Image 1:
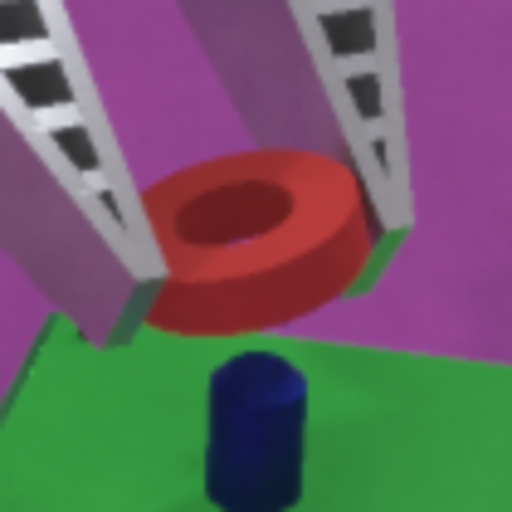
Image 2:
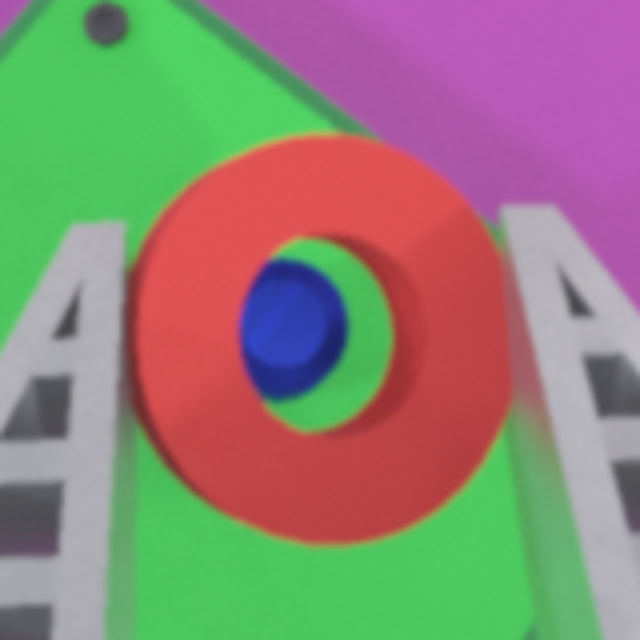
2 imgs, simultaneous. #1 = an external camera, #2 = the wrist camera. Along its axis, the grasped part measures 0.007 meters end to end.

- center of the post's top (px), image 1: [259, 365]
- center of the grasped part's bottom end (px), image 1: [247, 269]
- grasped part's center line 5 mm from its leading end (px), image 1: [237, 229]
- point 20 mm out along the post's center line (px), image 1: [267, 197]
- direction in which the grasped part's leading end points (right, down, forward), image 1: [0.22, 0.86, 0.47]
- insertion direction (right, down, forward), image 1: [-0.04, 0.90, 0.44]
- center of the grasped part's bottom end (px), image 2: [303, 333]
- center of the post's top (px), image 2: [283, 322]
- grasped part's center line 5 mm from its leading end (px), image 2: [325, 333]
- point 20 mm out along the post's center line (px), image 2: [293, 294]
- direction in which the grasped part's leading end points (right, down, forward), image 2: [-0.24, 0.24, 0.94]
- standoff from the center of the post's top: 10.9 mm
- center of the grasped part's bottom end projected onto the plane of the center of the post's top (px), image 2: [296, 346]
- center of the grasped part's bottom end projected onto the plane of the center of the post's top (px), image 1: [243, 360]
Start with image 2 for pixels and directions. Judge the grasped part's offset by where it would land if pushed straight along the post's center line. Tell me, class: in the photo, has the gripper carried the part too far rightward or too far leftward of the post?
It has carried it too far rightward.
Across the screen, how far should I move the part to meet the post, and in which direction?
1.0 mm to the left
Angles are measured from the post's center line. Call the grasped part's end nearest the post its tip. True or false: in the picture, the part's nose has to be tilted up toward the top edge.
False
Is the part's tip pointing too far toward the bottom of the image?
No
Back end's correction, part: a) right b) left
b
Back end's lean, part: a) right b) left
a
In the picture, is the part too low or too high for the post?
It's too low in the picture.
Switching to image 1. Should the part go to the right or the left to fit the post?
It should go to the right.
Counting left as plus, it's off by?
1.7 mm
